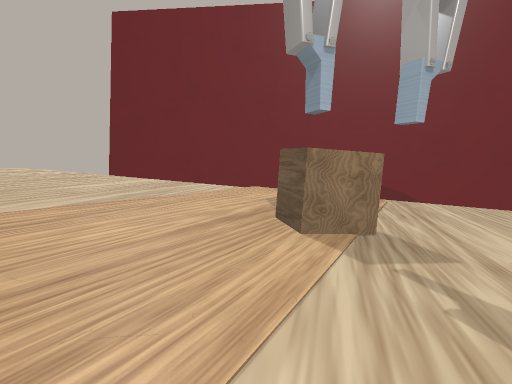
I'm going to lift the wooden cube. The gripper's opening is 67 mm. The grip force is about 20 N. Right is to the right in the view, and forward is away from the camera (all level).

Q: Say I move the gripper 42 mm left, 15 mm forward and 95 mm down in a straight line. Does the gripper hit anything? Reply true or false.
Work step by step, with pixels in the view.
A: Path of the gripper's tip: (365, 117) to (291, 242)
Height above the table: 80 mm to -15 mm
After 27 mm, a finger hits the wooden cube at (308, 148).
Answer: true
